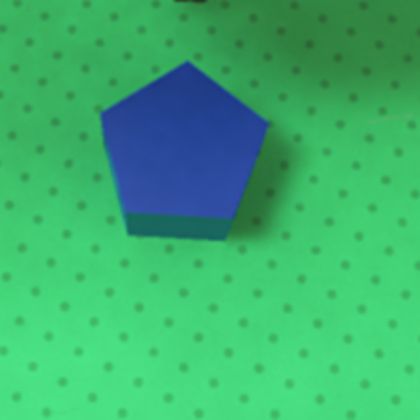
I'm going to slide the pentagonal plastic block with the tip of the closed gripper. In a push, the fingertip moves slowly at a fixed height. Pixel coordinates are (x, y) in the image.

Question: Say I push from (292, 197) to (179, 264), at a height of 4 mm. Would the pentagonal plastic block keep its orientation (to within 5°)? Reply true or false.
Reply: false
